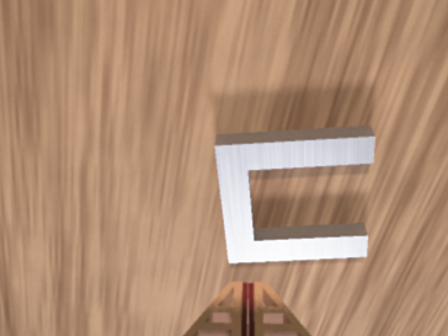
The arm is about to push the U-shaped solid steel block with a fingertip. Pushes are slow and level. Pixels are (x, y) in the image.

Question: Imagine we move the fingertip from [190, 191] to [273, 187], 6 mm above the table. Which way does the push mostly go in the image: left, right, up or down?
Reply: right

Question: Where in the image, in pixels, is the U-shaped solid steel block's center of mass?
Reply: [281, 199]

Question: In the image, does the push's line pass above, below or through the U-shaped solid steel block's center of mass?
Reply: Above it

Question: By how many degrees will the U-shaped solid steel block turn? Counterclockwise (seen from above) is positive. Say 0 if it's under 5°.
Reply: -12
